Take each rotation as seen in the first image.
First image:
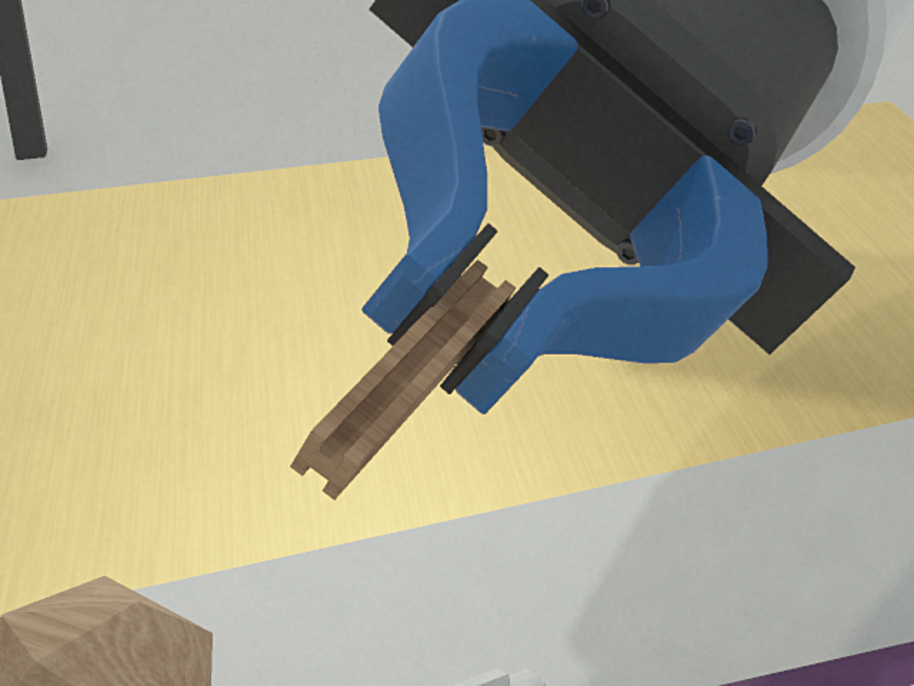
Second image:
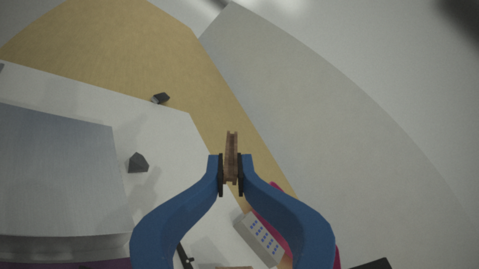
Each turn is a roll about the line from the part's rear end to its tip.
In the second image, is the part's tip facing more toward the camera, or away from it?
away
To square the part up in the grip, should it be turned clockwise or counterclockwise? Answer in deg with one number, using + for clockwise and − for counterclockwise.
7.0
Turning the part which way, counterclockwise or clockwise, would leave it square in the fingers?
clockwise
